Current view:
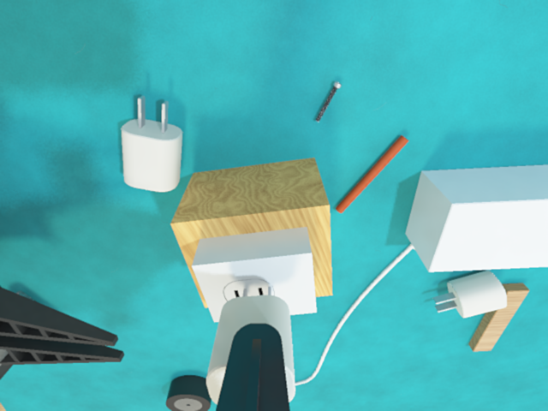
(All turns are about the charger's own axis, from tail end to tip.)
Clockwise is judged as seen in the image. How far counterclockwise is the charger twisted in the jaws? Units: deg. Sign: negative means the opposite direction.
+5
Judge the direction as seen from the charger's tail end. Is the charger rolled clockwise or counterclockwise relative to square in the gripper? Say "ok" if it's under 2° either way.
Counterclockwise
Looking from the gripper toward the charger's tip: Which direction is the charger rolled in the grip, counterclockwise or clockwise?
Counterclockwise
